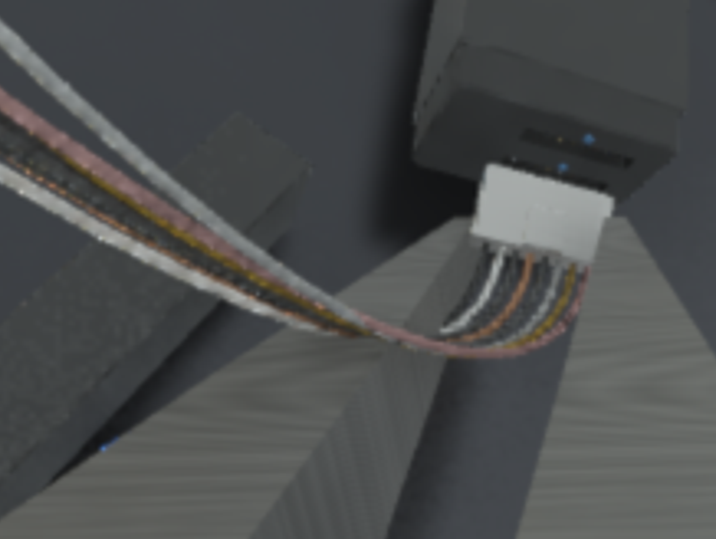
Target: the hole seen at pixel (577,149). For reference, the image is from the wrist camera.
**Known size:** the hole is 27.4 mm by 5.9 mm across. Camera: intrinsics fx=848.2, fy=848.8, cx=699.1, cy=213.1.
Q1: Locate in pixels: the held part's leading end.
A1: [549, 185]
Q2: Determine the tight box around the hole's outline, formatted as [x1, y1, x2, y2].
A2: [517, 127, 635, 170]
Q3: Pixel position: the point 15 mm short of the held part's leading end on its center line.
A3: [539, 249]
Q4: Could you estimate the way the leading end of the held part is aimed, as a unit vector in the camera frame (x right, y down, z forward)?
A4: [0.06, -0.88, 0.47]
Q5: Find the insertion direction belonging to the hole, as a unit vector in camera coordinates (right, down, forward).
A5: [0.01, -0.90, 0.44]
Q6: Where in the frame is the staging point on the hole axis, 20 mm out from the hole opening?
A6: [571, 226]
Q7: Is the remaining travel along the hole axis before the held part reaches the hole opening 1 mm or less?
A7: No
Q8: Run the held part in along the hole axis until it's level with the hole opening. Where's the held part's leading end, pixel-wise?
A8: [556, 118]
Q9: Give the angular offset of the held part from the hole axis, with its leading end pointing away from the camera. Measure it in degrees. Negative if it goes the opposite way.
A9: +1
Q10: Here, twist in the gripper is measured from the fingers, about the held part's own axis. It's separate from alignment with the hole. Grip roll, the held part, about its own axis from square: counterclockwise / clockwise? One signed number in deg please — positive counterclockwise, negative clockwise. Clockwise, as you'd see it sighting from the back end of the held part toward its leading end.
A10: -25
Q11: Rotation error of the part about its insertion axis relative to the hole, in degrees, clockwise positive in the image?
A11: -6
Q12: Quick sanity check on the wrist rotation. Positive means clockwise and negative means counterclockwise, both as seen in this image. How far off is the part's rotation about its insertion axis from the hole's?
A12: -6°
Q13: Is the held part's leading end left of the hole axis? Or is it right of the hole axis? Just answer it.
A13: Left
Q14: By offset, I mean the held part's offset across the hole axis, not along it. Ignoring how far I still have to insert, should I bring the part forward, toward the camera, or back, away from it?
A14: I should bring it back.
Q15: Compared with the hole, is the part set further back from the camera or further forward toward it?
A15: Further forward
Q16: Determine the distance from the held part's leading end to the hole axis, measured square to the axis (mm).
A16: 13.8 mm
